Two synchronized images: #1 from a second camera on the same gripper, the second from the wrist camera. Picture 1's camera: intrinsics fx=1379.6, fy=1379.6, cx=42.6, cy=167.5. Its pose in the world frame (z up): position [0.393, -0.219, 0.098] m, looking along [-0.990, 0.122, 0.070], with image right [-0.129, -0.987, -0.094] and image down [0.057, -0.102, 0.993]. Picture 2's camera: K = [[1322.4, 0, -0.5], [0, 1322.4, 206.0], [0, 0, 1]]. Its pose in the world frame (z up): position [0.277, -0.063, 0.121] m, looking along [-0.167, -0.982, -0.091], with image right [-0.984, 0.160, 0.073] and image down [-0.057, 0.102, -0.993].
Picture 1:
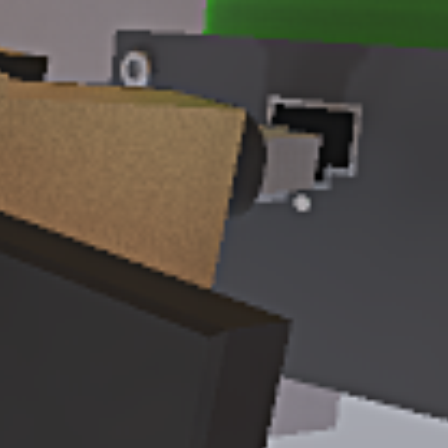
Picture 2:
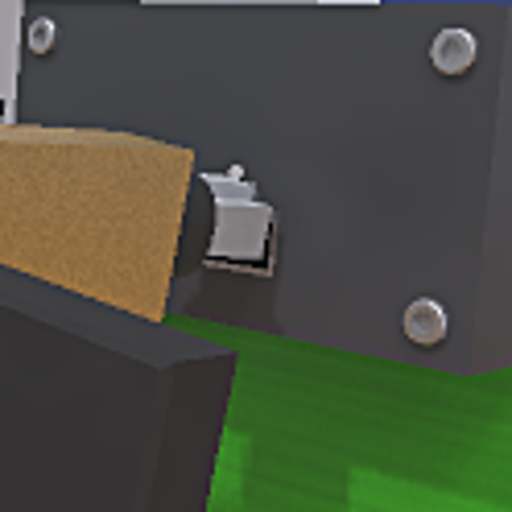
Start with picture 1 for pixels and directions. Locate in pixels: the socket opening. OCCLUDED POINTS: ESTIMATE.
(310, 135)
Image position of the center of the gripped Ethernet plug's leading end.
(278, 152)
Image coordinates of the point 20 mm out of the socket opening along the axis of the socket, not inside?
(215, 130)
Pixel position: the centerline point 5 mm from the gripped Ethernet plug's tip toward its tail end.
(255, 153)
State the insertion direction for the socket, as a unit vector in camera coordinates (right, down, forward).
[0.69, 0.01, 0.72]
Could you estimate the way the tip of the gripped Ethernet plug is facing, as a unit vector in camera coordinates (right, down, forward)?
[0.68, -0.04, 0.73]
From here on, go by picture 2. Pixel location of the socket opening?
(231, 237)
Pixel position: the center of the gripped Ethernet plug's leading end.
(231, 221)
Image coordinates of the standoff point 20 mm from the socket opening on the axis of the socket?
(138, 242)
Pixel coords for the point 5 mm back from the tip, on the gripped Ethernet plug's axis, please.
(208, 220)
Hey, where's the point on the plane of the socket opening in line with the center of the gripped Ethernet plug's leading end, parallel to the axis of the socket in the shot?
(246, 221)
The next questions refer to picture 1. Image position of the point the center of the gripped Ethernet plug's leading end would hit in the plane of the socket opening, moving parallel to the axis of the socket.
(294, 152)
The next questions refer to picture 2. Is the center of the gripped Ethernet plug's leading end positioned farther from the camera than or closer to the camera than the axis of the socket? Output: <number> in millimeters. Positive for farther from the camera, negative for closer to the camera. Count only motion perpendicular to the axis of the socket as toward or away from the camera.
-2.5
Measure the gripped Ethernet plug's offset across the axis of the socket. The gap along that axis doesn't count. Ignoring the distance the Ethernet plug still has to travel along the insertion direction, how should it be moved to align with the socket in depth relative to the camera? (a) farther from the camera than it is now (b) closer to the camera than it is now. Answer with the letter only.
a
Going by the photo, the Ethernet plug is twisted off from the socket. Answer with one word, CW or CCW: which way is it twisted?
CW
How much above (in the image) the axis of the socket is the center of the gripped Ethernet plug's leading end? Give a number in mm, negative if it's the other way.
2.0
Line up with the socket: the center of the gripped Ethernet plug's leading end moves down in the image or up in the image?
Down
